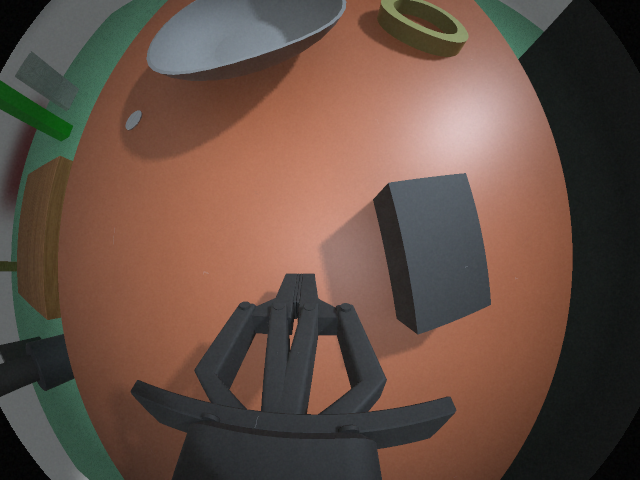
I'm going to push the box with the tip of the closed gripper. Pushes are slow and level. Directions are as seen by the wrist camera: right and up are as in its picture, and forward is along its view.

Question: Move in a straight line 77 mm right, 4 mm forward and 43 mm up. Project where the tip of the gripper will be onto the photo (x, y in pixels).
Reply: (426, 209)

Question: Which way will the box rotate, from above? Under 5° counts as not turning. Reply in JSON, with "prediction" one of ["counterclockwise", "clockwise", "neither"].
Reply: {"prediction": "clockwise"}
